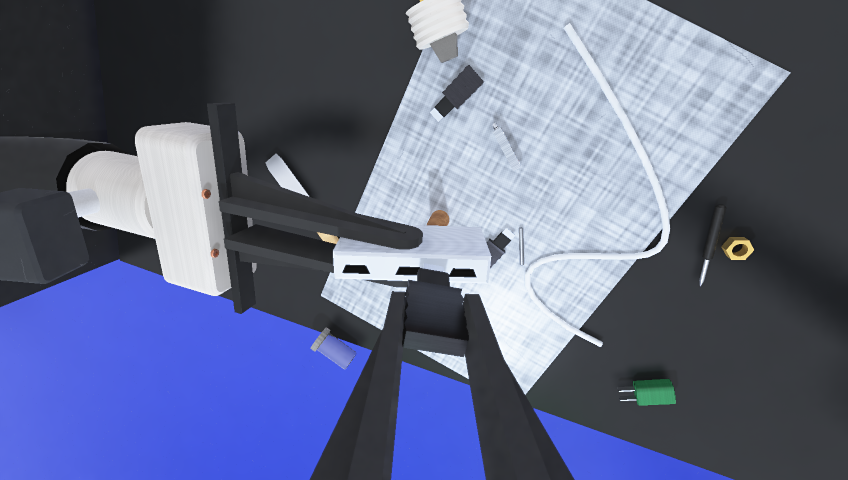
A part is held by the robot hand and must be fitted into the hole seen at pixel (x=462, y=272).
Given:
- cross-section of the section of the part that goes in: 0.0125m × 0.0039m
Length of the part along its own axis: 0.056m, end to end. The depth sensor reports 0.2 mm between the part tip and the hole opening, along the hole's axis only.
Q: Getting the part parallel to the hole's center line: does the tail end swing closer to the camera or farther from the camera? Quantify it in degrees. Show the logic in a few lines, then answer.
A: Leading end at (432, 268)
50 mm back along its center line: (435, 332)
If it were straight, that would be at (435, 332)
The difference has a component of 0.0 px closer to the camera
At about 2.43 px/mm, that's 0.0 / 2.43 = 0.0 mm
Its tail end leans asin(0.0 / 50) = 0° that way
Final answer: 0°
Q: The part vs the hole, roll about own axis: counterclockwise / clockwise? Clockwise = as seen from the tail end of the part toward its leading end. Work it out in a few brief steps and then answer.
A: Across its leading end, its midline runs from (420, 266) to (444, 270)
Matched to the hole, that would run from (420, 267) to (445, 268)
So it's rolled about 9° clockwise
Final answer: clockwise
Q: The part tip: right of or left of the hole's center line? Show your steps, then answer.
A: Leading end at (432, 268), hole at (462, 272)
Gap along the axis ≈ 0.2 mm
Pushed straight in, it lands at (432, 268)
Its miss has a component of 29.4 px left
Scale that way ≈ 2.17 px/mm
Offset = 29.4 / 2.17 = 13.5 mm
Final answer: left
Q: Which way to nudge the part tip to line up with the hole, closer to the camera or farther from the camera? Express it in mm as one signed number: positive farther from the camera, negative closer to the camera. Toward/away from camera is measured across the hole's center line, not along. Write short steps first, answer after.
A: Leading end at (432, 268), hole at (462, 272)
Gap along the axis ≈ 0.2 mm
Pushed straight in, it lands at (432, 268)
Its miss has a component of 7.9 px closer to the camera
Scale that way ≈ 1.94 px/mm
Offset = 7.9 / 1.94 = 4.1 mm
Final answer: 4.1
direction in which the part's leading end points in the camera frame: [0.01, -0.40, 0.92]
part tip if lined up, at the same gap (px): (462, 273)
